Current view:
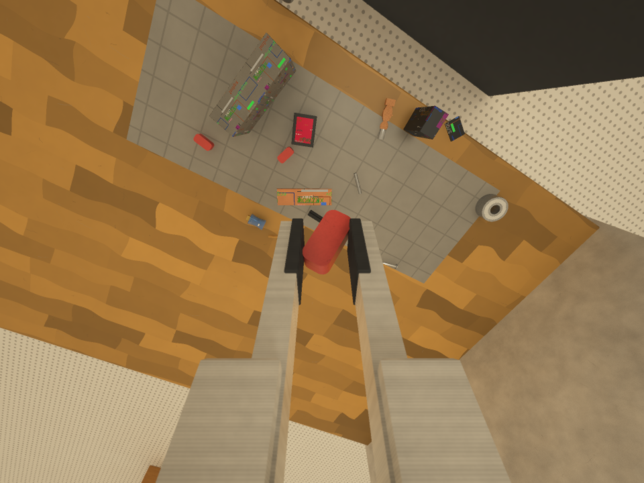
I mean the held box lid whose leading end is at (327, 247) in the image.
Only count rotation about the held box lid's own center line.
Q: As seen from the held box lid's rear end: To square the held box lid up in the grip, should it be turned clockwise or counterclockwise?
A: Counterclockwise
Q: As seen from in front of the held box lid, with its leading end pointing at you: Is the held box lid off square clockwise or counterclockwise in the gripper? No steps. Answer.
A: Counterclockwise
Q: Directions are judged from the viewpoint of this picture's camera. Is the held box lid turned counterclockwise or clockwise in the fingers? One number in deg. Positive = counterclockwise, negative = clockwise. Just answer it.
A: -29
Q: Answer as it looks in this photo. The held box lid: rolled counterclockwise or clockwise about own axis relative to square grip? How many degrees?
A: Clockwise, 29°
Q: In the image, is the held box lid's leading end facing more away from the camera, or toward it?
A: Away
